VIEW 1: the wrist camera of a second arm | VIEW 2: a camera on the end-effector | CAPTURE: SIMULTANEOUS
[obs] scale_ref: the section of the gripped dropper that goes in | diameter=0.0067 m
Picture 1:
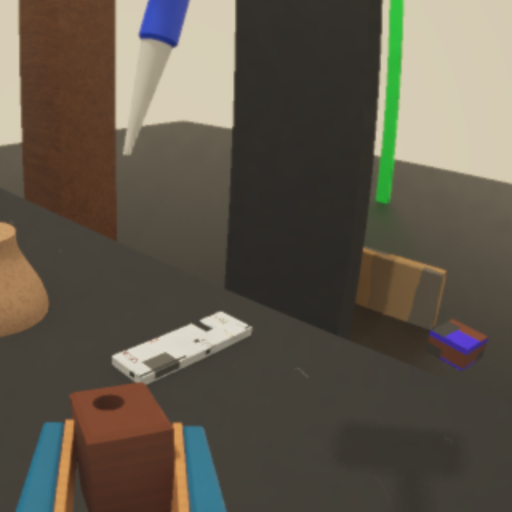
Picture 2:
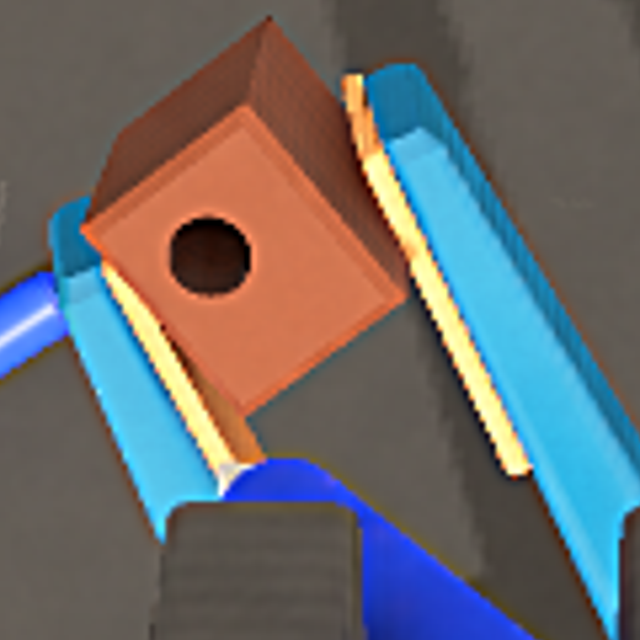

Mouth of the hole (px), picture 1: (108, 402)
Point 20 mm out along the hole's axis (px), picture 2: (187, 337)
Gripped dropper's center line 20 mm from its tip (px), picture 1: (152, 60)
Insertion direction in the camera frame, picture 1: [0.04, 0.99, 0.13]
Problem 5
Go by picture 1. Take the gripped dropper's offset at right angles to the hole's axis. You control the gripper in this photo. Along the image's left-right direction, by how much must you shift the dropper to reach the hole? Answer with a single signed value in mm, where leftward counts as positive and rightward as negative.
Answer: +7 mm
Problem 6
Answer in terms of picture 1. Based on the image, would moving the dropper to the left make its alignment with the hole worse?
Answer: No
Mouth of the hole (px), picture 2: (209, 257)
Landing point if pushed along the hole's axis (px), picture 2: (278, 222)
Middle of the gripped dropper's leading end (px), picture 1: (126, 154)
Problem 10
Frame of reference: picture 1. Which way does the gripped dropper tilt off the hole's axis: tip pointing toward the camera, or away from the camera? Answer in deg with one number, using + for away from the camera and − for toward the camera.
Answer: -7.4
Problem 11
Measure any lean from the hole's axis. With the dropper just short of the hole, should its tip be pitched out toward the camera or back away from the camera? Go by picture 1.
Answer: Back away from the camera
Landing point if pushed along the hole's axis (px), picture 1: (138, 400)
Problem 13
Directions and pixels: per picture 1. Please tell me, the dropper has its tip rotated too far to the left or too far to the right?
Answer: Too far to the left.
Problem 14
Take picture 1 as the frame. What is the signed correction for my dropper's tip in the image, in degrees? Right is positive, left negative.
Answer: 18.0°
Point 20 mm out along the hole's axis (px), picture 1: (102, 321)
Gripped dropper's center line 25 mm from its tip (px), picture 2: (284, 528)
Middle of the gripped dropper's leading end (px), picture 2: (226, 470)
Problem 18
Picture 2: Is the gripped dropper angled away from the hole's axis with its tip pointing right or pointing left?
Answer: Left
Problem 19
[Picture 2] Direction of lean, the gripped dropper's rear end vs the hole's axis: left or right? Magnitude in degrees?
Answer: 9.1° right
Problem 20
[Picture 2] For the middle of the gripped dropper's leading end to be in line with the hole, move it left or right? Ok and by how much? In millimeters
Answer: 5 mm left
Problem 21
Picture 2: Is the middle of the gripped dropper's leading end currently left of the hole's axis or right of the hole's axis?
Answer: Right
